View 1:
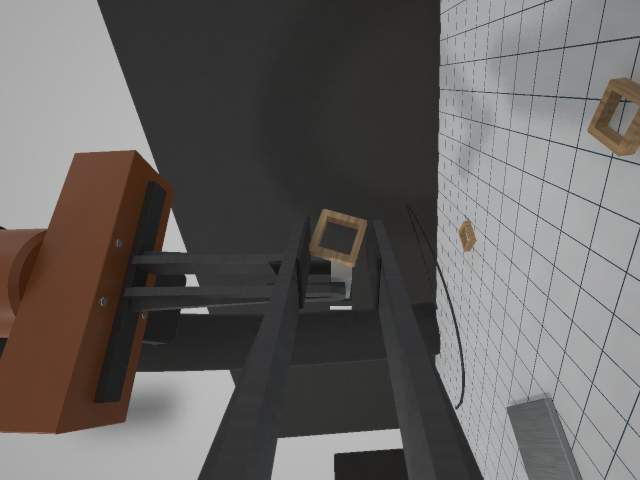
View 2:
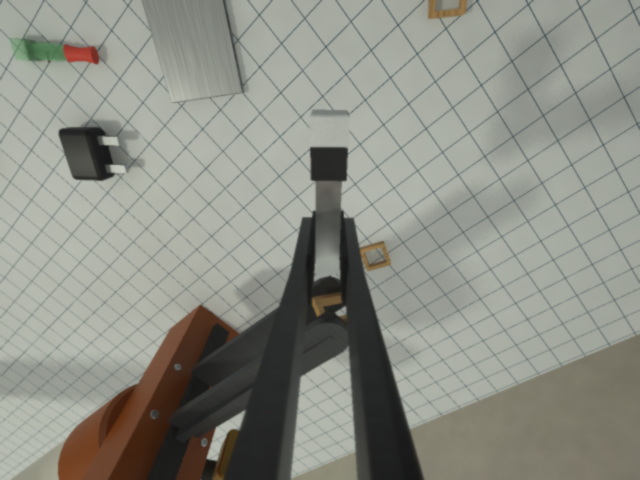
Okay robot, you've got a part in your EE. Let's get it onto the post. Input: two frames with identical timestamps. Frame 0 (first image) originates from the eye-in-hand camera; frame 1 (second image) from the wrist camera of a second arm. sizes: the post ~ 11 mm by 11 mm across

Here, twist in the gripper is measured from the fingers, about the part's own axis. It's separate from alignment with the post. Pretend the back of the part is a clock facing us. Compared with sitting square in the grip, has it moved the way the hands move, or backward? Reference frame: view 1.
It has moved the way the hands move, 18°.
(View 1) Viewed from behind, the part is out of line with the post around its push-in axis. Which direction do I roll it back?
Counterclockwise
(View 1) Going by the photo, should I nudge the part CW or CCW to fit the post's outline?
Nudge it 18° CCW.
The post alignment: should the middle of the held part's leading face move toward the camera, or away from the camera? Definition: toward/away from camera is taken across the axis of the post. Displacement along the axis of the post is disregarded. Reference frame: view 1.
Toward
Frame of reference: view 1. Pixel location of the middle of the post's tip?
(341, 267)
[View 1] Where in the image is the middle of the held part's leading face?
(338, 239)
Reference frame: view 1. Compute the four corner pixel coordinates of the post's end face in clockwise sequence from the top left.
(330, 257), (351, 257), (352, 277), (330, 277)
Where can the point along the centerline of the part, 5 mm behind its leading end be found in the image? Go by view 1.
(338, 235)
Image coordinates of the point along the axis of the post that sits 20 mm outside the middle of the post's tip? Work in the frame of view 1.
(341, 253)
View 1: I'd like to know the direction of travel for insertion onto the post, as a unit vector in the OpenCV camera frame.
[0.04, 0.38, 0.92]
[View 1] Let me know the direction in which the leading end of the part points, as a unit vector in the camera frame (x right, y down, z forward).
[0.04, 0.38, 0.92]
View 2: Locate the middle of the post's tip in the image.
(327, 267)
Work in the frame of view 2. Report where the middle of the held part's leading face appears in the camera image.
(337, 305)
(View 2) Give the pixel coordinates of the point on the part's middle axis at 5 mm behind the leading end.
(337, 313)
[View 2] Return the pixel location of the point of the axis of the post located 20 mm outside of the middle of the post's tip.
(326, 299)
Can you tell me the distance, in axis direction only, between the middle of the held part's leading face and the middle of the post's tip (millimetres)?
23.0 mm
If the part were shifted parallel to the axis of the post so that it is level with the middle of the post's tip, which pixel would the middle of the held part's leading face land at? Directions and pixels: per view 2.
(339, 269)
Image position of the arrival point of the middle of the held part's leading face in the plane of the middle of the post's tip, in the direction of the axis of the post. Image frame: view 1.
(338, 257)
